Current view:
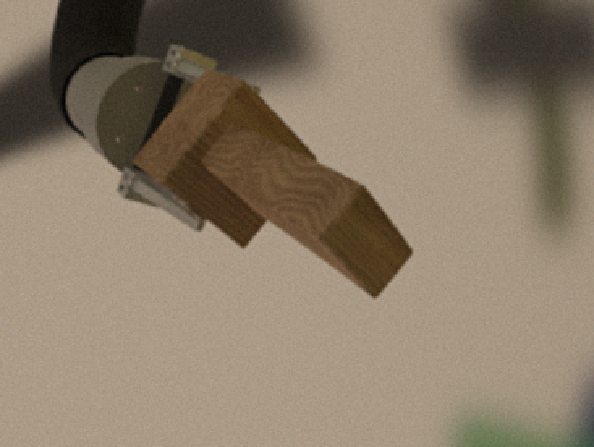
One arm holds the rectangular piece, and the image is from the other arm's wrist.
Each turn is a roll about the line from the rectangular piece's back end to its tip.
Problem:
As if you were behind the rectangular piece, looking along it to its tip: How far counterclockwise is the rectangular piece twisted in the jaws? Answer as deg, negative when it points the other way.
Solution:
+19
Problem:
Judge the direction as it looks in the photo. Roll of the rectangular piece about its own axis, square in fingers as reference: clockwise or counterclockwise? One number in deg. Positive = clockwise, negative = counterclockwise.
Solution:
+19
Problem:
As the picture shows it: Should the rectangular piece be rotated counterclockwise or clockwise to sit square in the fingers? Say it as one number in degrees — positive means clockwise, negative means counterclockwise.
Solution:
-19
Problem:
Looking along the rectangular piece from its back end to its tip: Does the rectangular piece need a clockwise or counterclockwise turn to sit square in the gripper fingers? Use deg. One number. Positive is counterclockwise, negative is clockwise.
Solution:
-19
